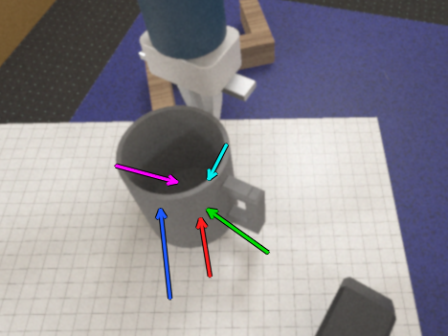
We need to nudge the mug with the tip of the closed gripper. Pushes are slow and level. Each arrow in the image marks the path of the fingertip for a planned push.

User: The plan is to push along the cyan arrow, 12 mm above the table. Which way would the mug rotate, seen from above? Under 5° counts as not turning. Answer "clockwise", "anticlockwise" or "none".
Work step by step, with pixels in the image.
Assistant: The push goes from (226, 144) to (208, 178).
In the image, it goes mostly down.
The center of mass is at (192, 187). Projected to the push's height, it's at (197, 201).
The push's line passes through the center of mass.
Pushing down, through the center of mass, slides it with almost no turn.
Answer: none
